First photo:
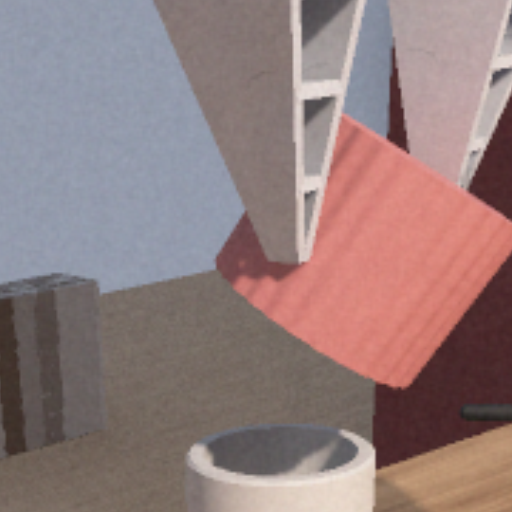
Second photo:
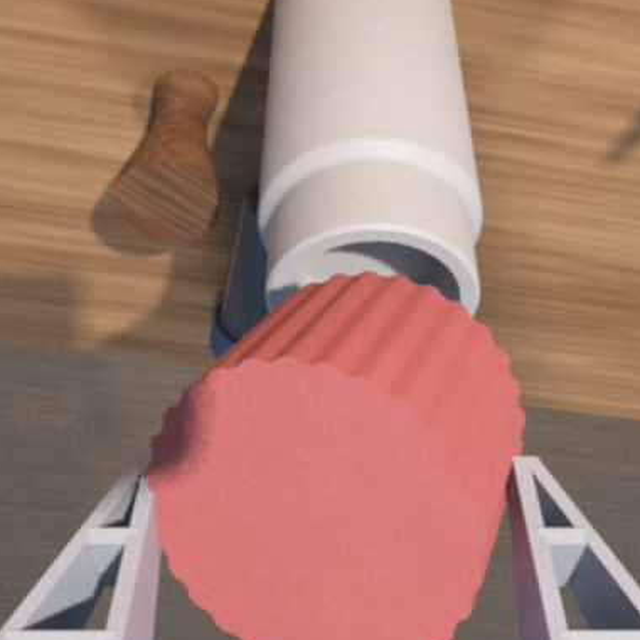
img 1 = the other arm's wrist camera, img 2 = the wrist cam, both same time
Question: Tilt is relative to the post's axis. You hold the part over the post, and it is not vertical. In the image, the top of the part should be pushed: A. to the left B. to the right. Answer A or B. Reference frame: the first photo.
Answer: A

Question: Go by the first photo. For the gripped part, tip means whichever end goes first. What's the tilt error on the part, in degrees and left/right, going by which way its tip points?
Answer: 33.9° left

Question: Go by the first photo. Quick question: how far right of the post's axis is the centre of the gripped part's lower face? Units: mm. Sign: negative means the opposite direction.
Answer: 5.3

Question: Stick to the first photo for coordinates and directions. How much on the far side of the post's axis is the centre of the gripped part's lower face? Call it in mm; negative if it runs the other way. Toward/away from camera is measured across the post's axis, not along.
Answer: -3.8

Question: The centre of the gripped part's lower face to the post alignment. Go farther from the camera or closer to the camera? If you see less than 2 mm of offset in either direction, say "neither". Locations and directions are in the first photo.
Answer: farther
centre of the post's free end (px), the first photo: x=279, y=450
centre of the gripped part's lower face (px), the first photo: x=311, y=320
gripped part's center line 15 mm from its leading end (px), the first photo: x=365, y=244
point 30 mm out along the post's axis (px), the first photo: x=281, y=288
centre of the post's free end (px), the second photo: x=372, y=302
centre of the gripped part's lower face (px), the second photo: x=379, y=408
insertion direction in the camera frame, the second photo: [0.00, -0.73, 0.69]
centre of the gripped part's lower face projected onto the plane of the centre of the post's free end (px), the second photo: x=374, y=275
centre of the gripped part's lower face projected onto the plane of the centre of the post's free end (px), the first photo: x=308, y=456

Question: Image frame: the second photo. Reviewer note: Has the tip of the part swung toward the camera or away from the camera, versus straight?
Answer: The tip has swung 29.6° away from the camera.

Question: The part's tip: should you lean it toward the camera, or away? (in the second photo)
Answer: toward

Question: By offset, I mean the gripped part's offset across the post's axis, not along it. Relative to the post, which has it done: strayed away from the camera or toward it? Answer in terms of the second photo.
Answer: toward

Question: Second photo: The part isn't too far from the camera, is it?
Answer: No, it isn't.
